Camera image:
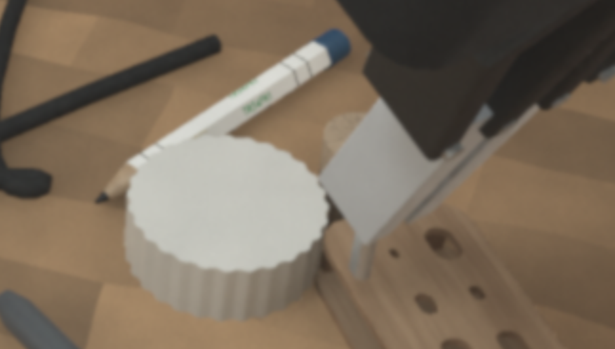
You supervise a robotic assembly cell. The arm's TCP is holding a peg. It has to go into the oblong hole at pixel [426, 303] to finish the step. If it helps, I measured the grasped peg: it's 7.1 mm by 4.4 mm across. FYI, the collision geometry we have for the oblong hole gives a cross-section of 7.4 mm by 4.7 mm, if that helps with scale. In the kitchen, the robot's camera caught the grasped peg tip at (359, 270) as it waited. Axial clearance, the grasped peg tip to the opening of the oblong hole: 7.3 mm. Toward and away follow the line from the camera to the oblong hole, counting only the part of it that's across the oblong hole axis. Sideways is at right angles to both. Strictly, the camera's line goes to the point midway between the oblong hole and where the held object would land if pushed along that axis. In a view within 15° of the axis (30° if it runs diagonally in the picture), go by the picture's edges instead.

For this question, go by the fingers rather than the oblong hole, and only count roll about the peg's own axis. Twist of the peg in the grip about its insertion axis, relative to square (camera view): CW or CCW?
CW

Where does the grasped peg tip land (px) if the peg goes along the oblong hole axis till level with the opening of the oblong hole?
(355, 289)

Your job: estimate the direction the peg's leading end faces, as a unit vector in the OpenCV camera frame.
[0.05, 0.74, 0.67]

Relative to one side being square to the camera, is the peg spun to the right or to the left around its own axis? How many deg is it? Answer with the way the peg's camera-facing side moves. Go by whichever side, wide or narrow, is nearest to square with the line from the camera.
right, 30.0°

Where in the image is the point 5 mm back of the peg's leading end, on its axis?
(362, 257)
